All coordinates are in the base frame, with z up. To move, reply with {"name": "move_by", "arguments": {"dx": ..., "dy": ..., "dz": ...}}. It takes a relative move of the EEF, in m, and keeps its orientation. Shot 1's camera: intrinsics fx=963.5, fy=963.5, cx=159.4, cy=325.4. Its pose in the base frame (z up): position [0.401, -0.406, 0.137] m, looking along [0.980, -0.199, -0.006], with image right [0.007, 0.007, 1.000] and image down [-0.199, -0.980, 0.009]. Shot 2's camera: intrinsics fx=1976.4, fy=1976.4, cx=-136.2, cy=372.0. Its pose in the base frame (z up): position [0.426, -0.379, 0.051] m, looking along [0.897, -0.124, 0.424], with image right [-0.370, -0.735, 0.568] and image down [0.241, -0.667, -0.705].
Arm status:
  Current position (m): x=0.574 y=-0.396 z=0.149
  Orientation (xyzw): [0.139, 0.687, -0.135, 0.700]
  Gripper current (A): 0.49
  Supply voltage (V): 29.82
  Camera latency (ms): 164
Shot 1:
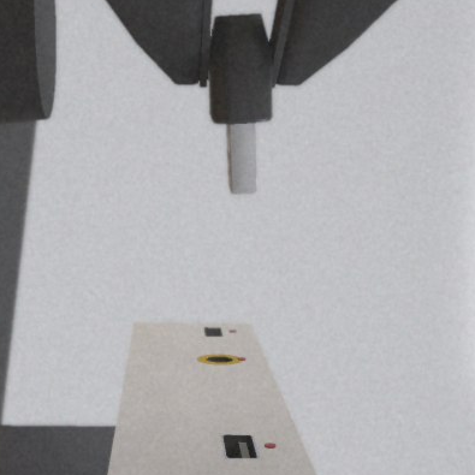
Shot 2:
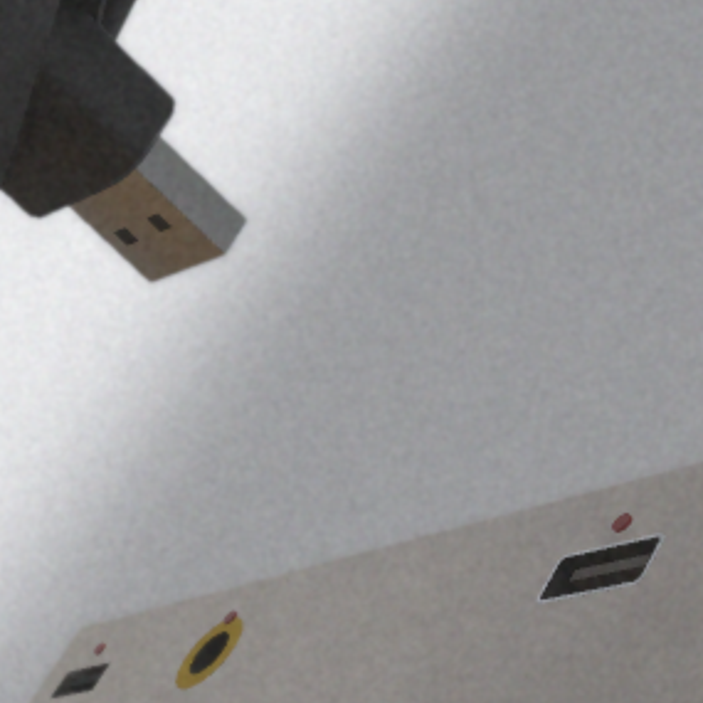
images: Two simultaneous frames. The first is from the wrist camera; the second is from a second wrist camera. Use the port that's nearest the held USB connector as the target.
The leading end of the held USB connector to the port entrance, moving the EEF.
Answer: {"name": "move_by", "arguments": {"dx": -0.007, "dy": -0.045, "dz": 0.000}}
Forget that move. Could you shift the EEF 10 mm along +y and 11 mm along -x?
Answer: {"name": "move_by", "arguments": {"dx": -0.011, "dy": 0.010, "dz": 0.000}}
